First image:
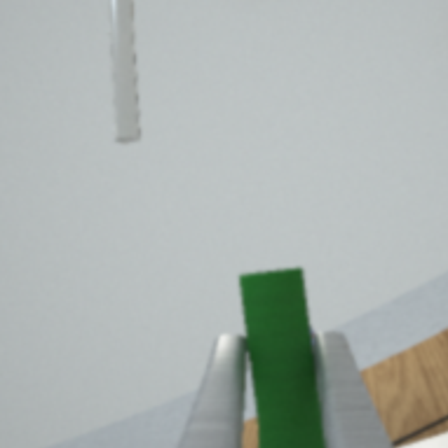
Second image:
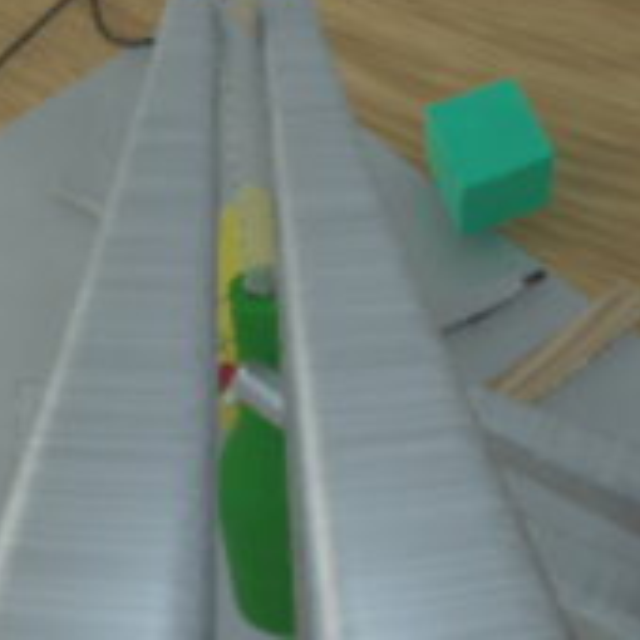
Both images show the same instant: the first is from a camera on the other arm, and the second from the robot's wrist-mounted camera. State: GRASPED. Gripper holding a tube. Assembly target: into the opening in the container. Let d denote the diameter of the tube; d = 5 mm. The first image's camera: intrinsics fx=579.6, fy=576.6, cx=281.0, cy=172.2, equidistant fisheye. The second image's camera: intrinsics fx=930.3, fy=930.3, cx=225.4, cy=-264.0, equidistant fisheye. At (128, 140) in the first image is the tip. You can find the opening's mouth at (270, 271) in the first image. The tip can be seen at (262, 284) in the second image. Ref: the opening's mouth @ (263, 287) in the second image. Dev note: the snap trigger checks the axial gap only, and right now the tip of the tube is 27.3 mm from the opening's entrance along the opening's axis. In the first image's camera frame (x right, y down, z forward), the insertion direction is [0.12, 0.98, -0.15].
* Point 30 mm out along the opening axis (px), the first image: (253, 128)
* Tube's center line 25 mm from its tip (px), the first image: (121, 18)
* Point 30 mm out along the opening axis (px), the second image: (251, 162)
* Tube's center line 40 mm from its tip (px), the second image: (242, 53)
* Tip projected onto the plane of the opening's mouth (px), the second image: (273, 397)
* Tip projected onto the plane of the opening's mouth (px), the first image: (141, 286)

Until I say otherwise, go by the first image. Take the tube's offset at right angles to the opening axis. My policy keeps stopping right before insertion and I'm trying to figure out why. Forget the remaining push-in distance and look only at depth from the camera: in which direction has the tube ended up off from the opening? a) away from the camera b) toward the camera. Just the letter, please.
b

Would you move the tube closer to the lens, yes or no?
No

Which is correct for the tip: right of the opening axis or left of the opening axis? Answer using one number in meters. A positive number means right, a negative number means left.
-0.0250

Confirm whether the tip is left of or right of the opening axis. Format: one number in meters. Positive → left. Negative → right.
+0.0250
